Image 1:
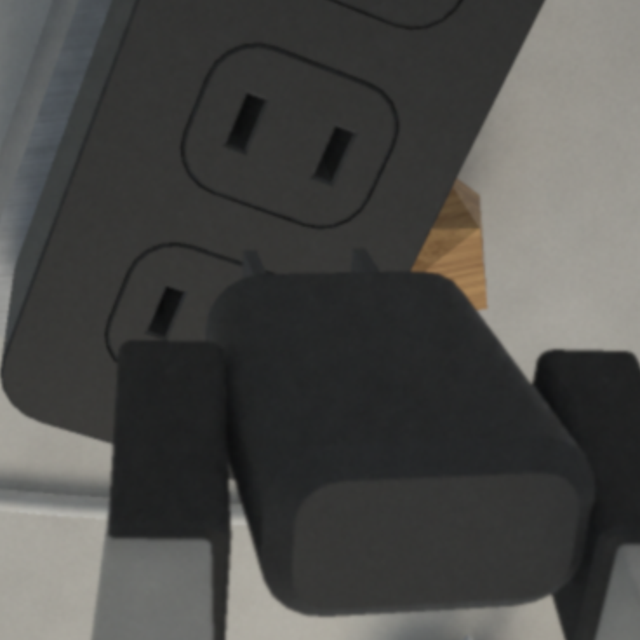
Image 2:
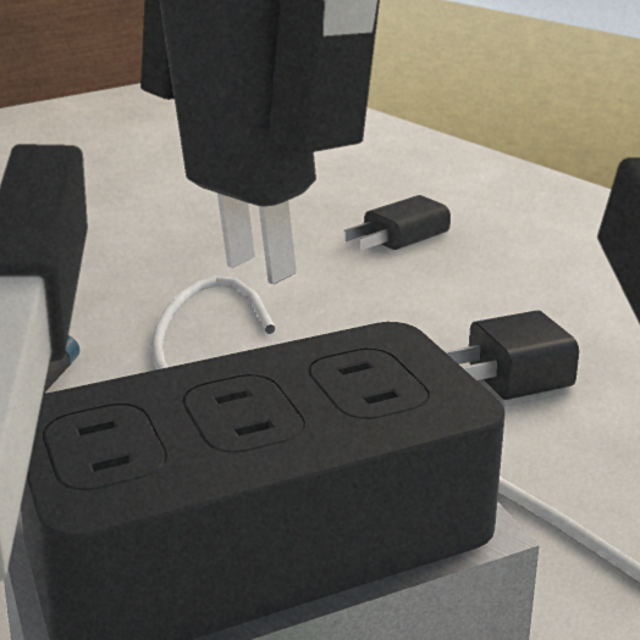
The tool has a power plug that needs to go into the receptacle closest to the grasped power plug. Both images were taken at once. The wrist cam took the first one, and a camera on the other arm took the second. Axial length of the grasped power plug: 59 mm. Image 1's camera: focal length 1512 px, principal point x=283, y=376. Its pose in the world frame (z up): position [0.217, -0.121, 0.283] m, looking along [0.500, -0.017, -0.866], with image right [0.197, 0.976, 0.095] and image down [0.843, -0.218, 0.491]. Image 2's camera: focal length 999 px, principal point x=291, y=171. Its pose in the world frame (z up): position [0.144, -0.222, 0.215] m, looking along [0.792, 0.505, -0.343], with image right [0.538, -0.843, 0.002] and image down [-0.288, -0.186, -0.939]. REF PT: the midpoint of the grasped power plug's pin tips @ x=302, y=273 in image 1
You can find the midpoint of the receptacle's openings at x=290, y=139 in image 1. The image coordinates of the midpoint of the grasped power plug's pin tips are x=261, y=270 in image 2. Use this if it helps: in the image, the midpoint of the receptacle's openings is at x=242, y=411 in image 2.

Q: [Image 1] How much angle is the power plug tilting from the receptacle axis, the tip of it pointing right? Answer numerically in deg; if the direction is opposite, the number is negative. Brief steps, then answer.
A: Tip at x=302, y=273
50 mm back along its center line: x=408, y=484
If it were straight, that would be at x=363, y=524
The difference has a component of 52.6 px right
At about 11.61 px/mm, that's 52.6 / 11.61 = 4.5 mm
Its back end leans asin(4.5 / 50) = 5° that way, so its tip points left
Answer: -5
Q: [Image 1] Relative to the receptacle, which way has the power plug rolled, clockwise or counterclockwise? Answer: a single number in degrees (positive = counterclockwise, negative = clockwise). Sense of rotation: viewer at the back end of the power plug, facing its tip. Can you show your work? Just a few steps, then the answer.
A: Across its tip, its midline runs from x=241, y=274 to x=362, y=272
Matched to the receptacle, that would run from x=246, y=255 to x=357, y=291
So it's rolled about 20° counterclockwise
Answer: 20
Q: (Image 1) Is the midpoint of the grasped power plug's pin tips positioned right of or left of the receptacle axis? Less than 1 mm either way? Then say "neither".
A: Left
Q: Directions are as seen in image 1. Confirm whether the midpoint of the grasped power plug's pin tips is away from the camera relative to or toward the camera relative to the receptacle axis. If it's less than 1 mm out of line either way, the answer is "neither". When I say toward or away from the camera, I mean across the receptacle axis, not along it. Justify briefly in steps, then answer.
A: Image 1: tip at x=302, y=273, receptacle at x=290, y=139
Image 2: tip at x=261, y=270, receptacle at x=242, y=411
Let g be the gap along the axis, d the offset away from image 1's camera, and s the offset to the right in image 1
s ≈ -2.7 mm
In image 1 it looks 15.1 mm out along the axis: 0.37 g + 0.93 d + 0.02 s = 15.1
In image 2 it looks 27.5 mm out along the axis: 0.83 g + 0.46 d + 0.3 s = 27.5
Solving: g = 32.2 mm, d = 3.5 mm
Answer: Away
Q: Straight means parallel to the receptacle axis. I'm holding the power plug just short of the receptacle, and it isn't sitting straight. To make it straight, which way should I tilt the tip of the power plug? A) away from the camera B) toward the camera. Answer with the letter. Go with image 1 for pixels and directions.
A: B
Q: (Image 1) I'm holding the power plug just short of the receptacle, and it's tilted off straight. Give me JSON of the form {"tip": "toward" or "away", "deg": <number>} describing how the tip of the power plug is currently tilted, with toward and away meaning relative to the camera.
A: {"tip": "away", "deg": 3}
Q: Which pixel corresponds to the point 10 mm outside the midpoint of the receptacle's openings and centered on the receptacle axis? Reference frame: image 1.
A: x=298, y=167
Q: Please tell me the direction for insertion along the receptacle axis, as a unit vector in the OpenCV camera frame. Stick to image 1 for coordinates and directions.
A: [-0.09, -0.49, 0.87]
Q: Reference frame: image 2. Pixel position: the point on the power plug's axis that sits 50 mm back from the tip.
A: x=230, y=28
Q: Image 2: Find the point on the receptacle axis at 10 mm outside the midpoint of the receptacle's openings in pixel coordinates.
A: x=241, y=369
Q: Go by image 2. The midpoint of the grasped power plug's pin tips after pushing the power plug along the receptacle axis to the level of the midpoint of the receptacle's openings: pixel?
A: x=262, y=405
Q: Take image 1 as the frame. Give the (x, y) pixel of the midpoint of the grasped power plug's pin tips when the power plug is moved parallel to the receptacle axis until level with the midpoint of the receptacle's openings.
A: x=277, y=170
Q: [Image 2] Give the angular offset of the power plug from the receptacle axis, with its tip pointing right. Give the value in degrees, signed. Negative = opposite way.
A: 6
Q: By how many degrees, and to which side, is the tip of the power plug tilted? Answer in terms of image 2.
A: 6° to the right
